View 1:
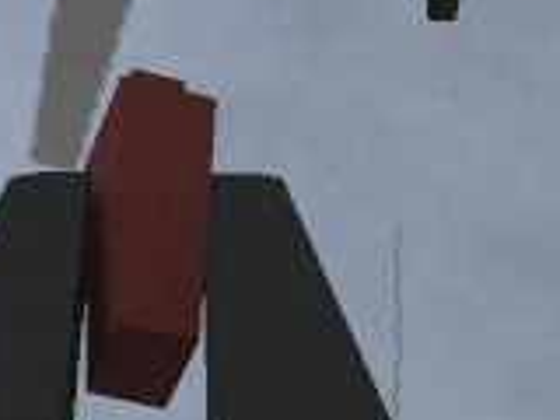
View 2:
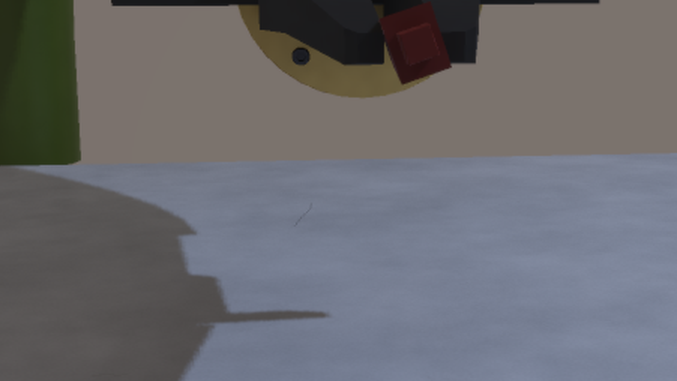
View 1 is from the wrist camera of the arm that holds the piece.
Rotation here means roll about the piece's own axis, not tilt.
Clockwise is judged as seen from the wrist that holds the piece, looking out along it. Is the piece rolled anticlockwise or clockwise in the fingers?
clockwise
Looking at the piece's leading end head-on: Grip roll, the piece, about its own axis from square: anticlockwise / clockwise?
anticlockwise
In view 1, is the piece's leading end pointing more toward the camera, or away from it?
away
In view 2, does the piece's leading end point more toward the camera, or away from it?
toward
